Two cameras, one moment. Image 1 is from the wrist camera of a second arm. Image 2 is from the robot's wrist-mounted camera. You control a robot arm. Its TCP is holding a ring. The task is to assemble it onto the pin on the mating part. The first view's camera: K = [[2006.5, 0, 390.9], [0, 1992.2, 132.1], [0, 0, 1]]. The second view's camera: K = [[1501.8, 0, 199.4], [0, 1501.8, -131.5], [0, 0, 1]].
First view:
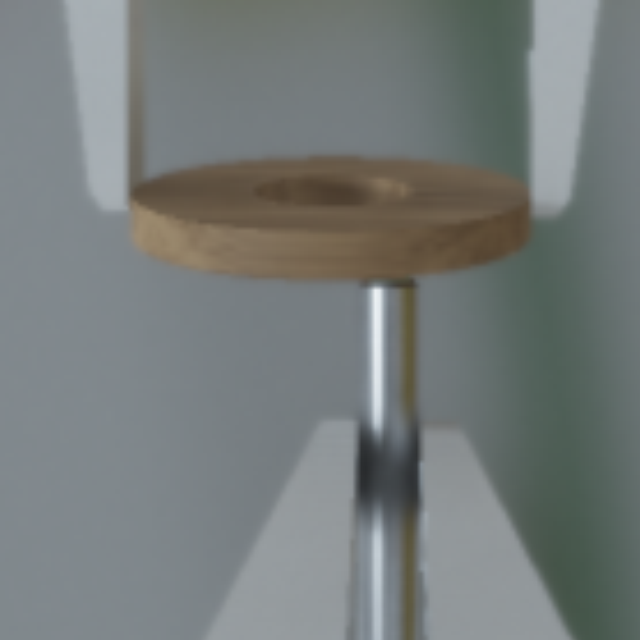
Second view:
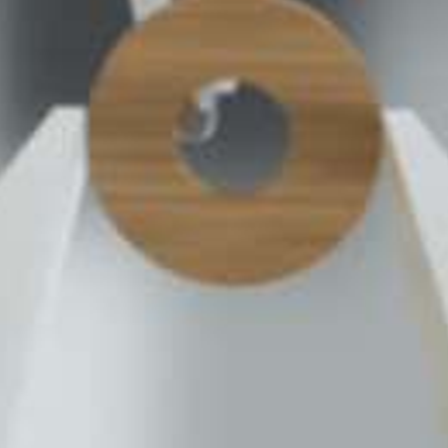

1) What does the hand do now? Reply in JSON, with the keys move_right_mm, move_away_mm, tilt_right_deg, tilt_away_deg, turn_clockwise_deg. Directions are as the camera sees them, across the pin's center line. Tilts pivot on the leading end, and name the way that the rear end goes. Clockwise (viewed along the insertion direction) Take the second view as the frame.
{"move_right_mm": -5.4, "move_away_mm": 0.2, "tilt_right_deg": 1, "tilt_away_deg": 7, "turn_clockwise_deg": 0}
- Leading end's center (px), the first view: (332, 235)
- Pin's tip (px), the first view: (389, 278)
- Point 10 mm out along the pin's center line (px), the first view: (389, 174)
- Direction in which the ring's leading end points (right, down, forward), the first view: [0.00, 0.99, 0.16]
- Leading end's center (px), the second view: (233, 132)
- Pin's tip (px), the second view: (192, 122)
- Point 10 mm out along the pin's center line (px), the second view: (190, 148)
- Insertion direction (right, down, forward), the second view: [0.01, -0.17, 0.99]
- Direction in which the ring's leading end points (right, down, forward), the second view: [0.02, -0.05, 1.00]
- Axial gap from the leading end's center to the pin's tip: 4.1 mm
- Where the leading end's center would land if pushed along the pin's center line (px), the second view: (233, 121)
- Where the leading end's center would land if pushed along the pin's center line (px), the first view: (332, 278)
